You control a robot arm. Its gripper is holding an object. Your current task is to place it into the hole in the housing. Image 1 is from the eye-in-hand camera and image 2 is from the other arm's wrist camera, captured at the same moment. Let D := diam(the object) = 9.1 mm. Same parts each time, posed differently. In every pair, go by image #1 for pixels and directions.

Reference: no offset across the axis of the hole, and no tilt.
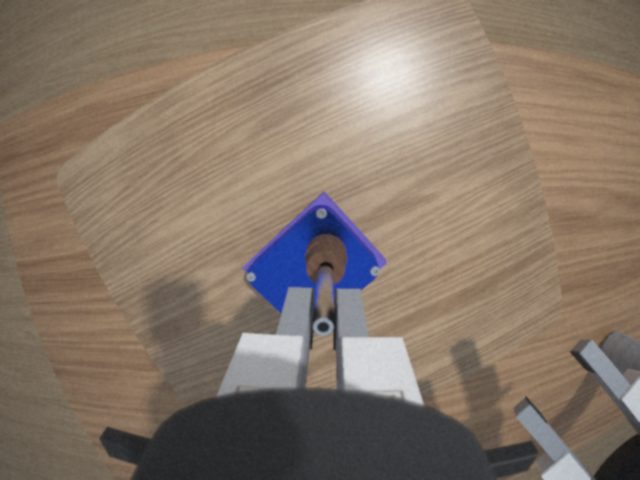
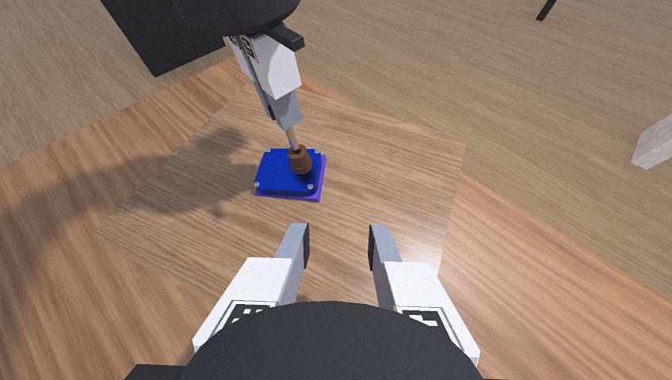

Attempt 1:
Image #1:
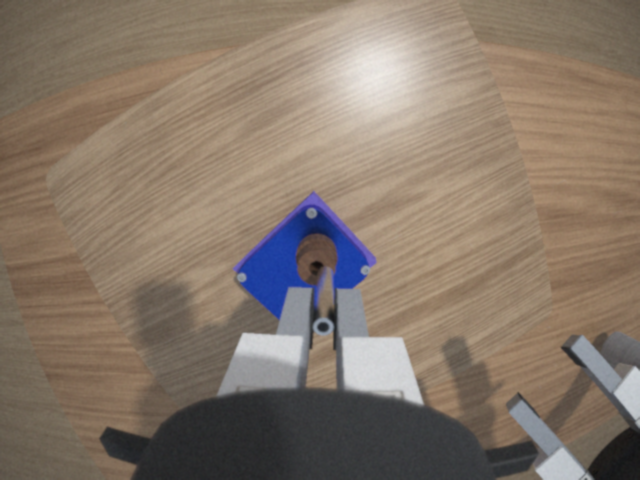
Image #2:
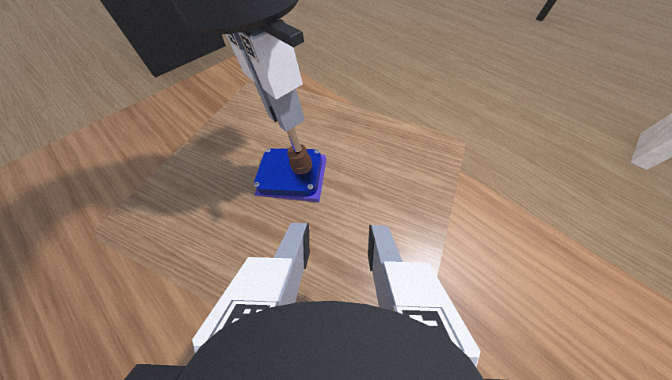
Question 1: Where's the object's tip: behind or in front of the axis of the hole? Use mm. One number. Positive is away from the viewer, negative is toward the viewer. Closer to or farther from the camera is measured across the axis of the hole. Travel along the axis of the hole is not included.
+0.2
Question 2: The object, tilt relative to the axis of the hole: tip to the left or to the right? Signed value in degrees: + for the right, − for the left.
+2.1
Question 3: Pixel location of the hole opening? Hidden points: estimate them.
(316, 268)
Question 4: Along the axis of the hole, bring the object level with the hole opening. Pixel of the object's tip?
(325, 268)

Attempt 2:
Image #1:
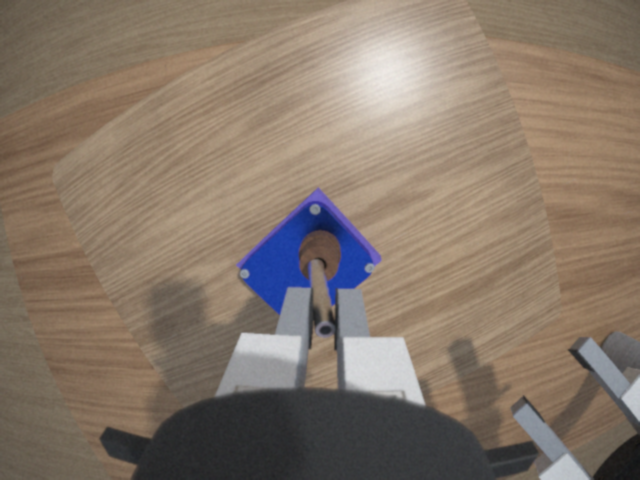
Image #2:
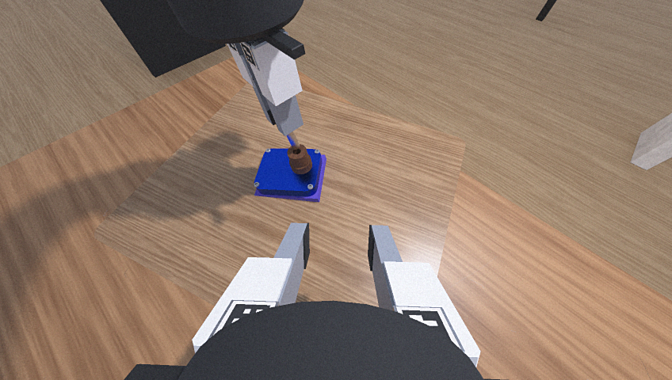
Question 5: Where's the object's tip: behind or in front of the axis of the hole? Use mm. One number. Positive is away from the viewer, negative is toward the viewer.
-1.6
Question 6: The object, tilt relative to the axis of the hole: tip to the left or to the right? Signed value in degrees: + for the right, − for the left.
-7.0
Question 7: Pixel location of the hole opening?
(318, 265)
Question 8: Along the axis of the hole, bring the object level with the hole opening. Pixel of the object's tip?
(316, 262)
